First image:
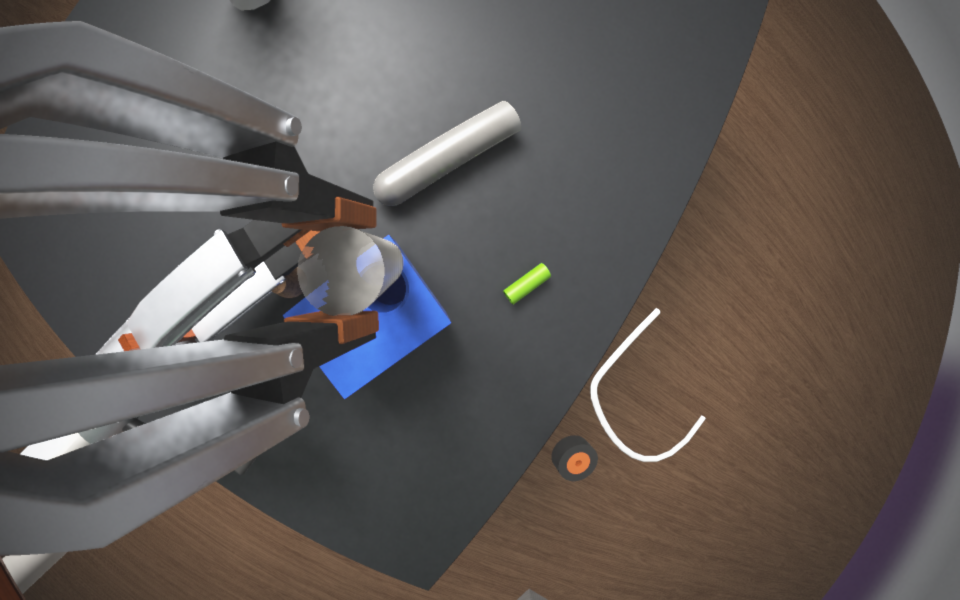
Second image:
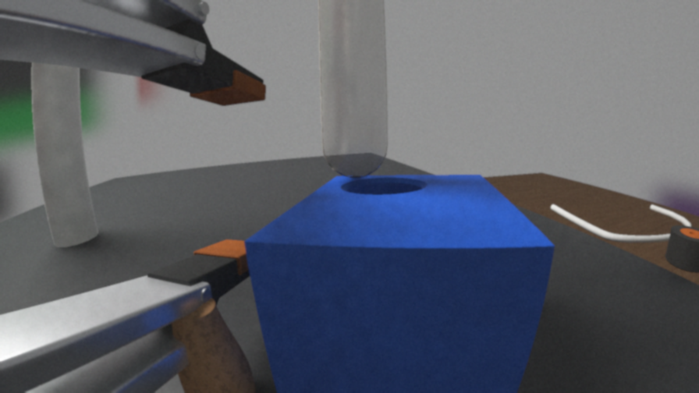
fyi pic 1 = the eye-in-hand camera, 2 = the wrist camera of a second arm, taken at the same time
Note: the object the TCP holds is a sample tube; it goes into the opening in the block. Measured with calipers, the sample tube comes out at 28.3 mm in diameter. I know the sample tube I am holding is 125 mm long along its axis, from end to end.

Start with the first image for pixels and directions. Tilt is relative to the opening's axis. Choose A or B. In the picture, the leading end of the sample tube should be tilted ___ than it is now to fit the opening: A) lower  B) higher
A

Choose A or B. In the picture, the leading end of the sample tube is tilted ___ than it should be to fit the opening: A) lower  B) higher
B

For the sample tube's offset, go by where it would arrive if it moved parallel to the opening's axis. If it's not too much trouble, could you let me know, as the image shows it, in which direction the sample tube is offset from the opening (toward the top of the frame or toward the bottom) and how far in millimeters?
Toward the top of the frame, 17 mm
